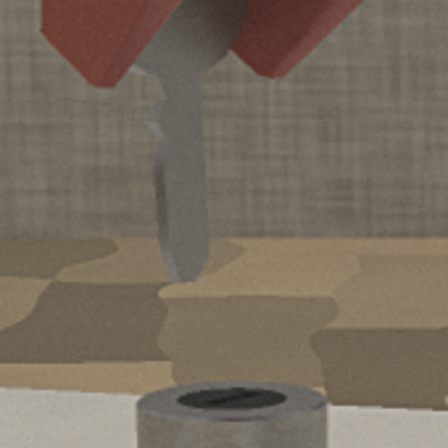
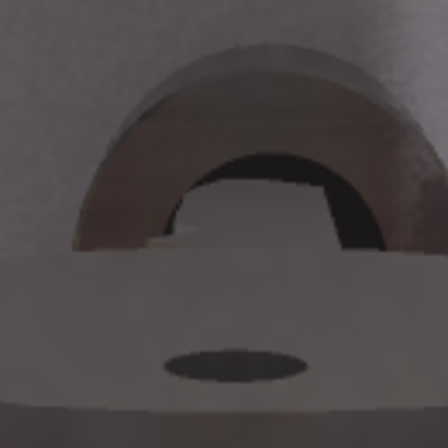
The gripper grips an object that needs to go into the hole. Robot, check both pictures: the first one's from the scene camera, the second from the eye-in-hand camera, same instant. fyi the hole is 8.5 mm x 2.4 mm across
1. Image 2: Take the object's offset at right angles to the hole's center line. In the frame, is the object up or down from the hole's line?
It's up from the line in the frame.
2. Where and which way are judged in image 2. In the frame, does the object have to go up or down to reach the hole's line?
It has to go down in the frame.
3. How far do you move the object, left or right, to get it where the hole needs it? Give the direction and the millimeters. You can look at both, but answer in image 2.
1.6 mm right
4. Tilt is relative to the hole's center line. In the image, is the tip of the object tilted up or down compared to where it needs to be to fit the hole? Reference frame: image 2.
down
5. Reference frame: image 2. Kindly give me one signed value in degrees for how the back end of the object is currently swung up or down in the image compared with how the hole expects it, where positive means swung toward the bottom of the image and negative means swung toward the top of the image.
-3°
